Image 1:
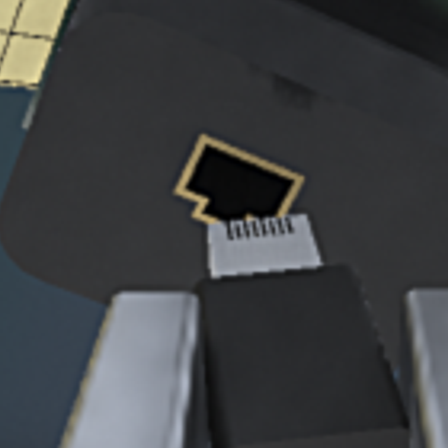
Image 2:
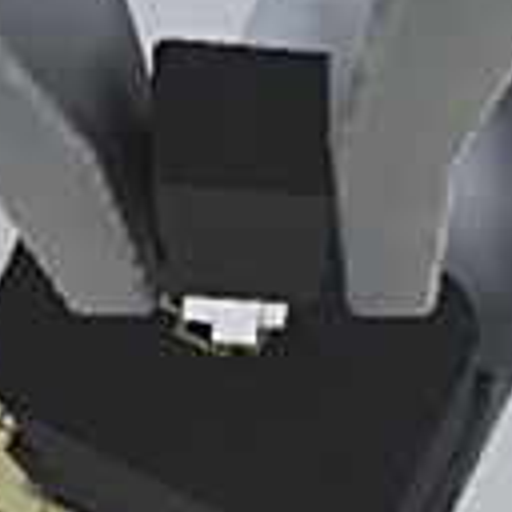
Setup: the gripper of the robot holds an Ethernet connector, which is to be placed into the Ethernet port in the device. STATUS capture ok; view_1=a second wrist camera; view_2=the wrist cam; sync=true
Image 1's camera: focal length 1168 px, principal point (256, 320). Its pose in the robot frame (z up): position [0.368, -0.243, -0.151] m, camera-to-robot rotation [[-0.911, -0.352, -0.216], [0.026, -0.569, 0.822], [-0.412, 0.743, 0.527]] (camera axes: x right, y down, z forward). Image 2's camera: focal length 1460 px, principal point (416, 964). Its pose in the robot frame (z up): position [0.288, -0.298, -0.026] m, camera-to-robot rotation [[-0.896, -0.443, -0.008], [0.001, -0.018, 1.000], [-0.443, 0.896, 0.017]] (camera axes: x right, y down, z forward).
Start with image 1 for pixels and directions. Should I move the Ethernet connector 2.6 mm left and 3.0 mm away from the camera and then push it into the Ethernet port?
Not yet. That move goes the wrong way. Tilt the Ethernet connector's rear end 9° left, pivoting on its leading end. Twist it 26° clockwise, as seen from its rear end. Shift the Ethernet connector 2.6 mm left and 3.0 mm towards the camera. Then push it straight in.
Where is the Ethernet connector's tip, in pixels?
(257, 241)
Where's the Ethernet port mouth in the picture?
(239, 184)
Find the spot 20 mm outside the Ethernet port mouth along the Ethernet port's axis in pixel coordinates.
(232, 271)
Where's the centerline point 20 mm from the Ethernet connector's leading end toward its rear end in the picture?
(282, 344)
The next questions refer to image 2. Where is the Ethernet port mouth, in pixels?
(223, 298)
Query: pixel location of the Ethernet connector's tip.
(233, 295)
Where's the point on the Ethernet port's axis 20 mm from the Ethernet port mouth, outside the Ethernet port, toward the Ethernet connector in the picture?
(199, 218)
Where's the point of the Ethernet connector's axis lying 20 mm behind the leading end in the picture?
(239, 221)
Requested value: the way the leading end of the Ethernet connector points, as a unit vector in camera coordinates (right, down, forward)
[-0.16, -0.06, 0.99]
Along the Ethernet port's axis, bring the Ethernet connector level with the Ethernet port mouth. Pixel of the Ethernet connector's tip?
(242, 324)
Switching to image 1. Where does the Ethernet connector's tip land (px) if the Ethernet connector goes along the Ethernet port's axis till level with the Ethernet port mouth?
(259, 207)
